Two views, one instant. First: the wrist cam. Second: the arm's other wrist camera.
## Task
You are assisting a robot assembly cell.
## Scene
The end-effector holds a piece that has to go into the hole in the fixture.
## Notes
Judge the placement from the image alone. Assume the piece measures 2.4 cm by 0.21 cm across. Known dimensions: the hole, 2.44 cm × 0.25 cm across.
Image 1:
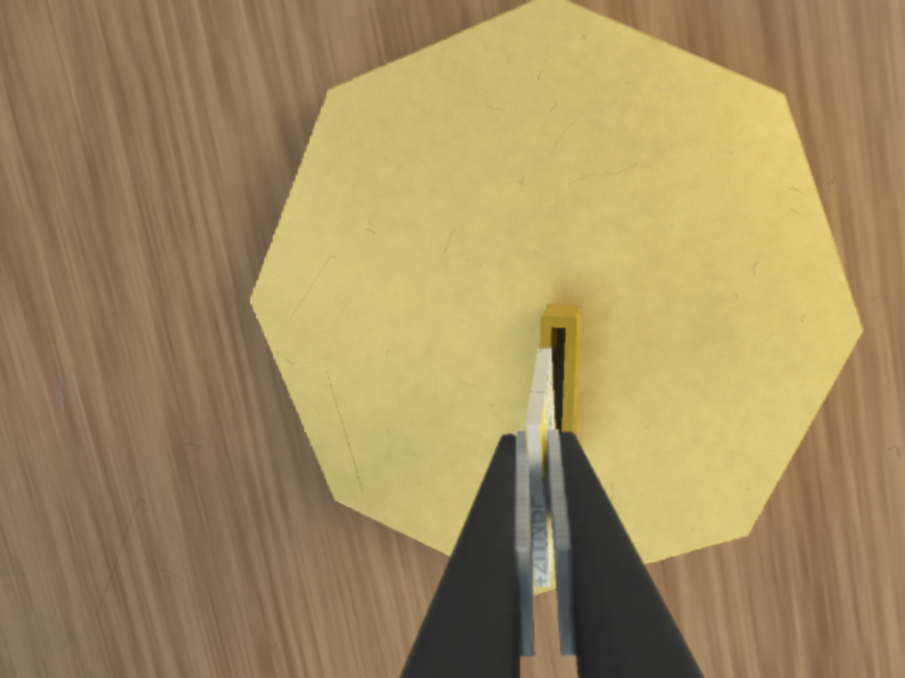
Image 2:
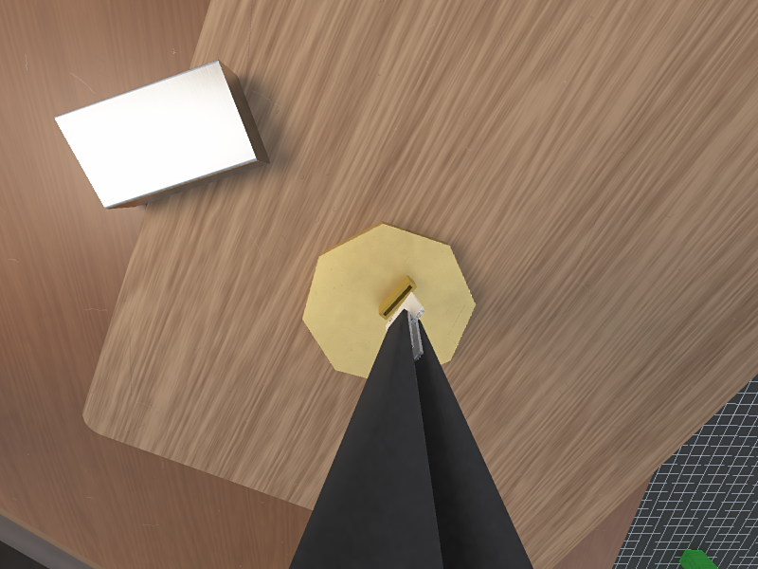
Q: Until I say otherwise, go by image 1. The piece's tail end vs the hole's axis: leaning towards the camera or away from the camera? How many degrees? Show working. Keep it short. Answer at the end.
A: If it were straight, the piece would be seen about 18° from end-on
It's seen about 22° from end-on
Its tail end leans 22 - 18 = 4° away from the camera, so its leading end points towards the camera
Answer: away, 4 degrees
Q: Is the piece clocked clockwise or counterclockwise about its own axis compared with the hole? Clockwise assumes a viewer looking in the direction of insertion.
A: counterclockwise
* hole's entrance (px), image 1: [556, 395]
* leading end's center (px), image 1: [548, 417]
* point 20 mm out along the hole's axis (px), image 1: [544, 429]
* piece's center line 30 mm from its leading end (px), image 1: [538, 501]
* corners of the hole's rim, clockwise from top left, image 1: [551, 327], [565, 327], [560, 461], [546, 460]
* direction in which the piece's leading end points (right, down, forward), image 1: [0.13, -0.31, 0.94]
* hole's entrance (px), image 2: [397, 300]
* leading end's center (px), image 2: [399, 309]
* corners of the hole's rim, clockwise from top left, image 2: [409, 284], [412, 287], [385, 316], [382, 314]
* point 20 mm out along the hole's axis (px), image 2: [400, 314]
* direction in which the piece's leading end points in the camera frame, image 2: [-0.04, -0.20, 0.98]
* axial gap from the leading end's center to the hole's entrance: 13.8 mm
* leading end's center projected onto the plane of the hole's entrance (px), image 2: [397, 301]
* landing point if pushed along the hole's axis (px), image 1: [555, 394]
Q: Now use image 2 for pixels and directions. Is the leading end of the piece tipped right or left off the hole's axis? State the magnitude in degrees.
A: left, 2 degrees
